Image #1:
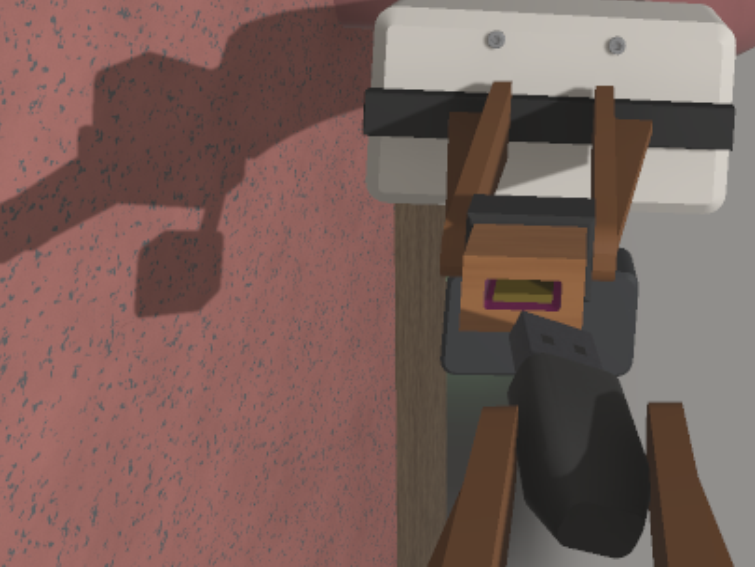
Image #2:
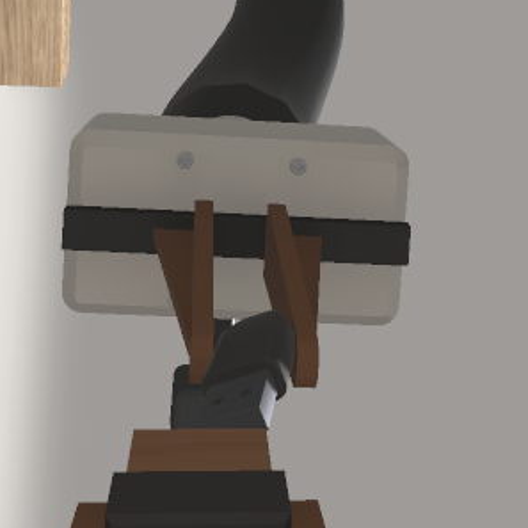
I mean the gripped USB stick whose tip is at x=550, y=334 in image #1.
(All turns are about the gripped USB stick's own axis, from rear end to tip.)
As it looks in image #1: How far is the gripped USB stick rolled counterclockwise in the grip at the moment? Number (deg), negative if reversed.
-27
